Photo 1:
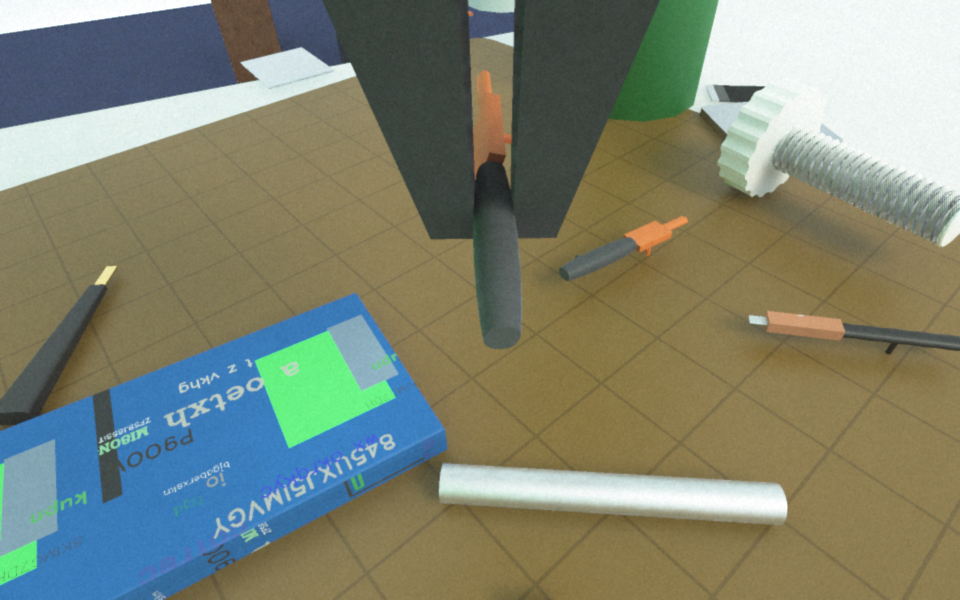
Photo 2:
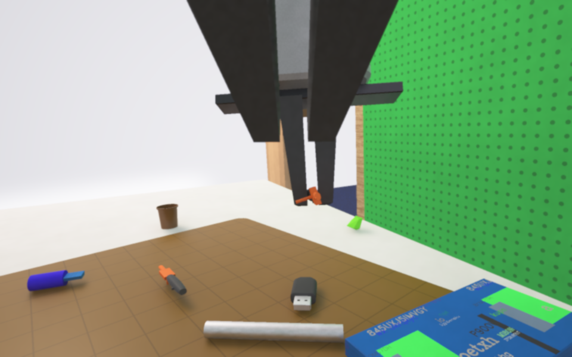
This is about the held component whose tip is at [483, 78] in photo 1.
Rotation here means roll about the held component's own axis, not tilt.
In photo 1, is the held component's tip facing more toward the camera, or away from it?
Away
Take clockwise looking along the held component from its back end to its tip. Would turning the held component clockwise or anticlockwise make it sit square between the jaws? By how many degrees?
16.1° anticlockwise
